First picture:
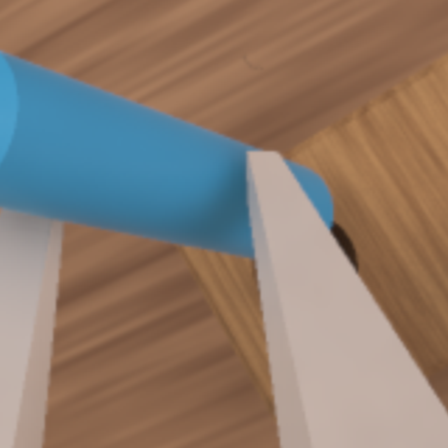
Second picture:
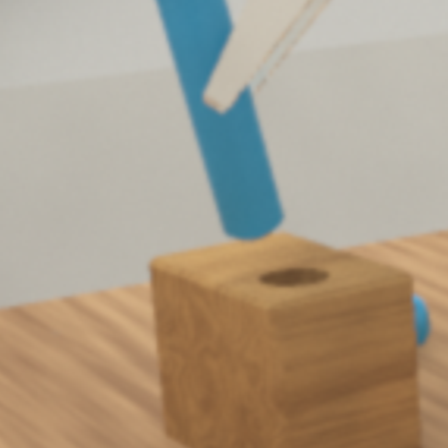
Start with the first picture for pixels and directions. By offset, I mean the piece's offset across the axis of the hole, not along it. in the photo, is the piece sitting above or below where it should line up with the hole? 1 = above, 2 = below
1
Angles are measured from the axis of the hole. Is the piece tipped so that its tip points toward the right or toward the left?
Its tip points toward the right.
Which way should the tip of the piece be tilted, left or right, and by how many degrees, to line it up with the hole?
Left, 19 degrees
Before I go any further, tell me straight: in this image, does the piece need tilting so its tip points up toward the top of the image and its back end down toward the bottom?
Yes
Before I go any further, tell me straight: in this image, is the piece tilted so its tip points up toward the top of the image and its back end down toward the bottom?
No
